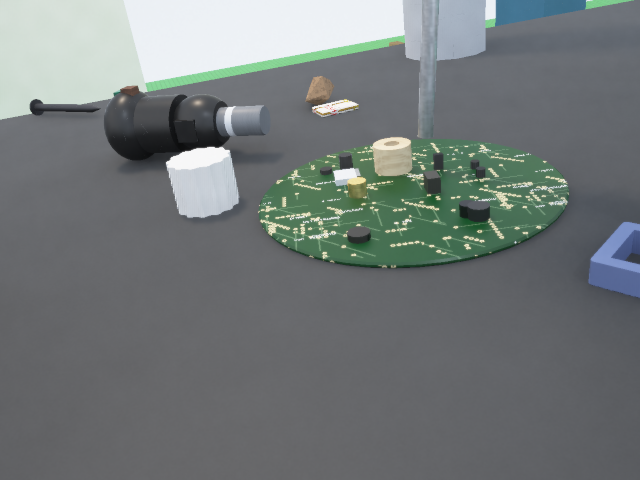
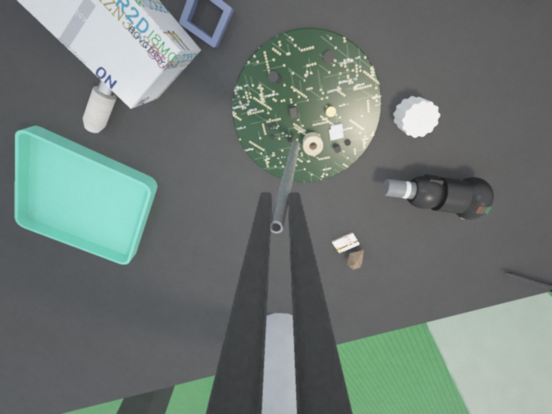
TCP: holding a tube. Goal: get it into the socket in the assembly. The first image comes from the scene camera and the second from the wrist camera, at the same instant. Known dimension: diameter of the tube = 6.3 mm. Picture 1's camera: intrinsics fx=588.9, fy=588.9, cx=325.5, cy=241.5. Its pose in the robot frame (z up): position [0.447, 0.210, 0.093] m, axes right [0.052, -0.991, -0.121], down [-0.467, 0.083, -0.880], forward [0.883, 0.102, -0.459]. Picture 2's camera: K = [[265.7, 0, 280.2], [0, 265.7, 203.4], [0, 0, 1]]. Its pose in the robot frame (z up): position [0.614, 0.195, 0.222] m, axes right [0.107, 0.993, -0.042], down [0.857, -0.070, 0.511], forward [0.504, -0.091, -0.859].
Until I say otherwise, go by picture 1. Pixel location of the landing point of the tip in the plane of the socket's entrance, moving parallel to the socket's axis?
(425, 143)
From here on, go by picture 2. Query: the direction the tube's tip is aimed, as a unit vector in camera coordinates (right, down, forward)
[0.12, -0.50, 0.86]
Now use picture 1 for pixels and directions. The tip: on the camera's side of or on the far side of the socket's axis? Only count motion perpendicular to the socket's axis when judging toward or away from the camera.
camera's side
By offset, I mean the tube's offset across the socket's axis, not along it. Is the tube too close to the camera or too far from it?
Too close
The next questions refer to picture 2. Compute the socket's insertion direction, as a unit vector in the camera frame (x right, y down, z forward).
[0.04, -0.51, 0.86]
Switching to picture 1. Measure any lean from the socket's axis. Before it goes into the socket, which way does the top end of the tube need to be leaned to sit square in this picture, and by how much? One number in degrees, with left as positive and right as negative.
5°
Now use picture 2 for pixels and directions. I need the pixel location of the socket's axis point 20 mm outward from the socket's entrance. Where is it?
(314, 154)
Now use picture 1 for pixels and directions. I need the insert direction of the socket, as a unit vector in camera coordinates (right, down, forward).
[0.12, 0.88, 0.46]
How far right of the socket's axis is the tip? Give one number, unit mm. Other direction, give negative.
13.9
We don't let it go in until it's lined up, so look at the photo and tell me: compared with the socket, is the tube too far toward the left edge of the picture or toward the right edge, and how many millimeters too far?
Toward the right edge, 13.9 mm
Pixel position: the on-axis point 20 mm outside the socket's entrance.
(388, 95)
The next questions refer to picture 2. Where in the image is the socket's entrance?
(313, 146)
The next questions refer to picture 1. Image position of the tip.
(425, 136)
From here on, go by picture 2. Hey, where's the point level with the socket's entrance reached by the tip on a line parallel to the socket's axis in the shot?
(295, 143)
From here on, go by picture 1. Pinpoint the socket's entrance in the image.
(391, 143)
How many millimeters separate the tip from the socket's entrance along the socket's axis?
3.0 mm
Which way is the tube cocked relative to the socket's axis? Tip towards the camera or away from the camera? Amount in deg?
1° away
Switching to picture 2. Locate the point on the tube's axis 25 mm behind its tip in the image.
(293, 155)
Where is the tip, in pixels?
(295, 144)
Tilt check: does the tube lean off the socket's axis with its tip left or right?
right
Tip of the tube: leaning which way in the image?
Right
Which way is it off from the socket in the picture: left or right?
Left
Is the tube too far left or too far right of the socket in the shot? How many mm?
Left, 13.6 mm
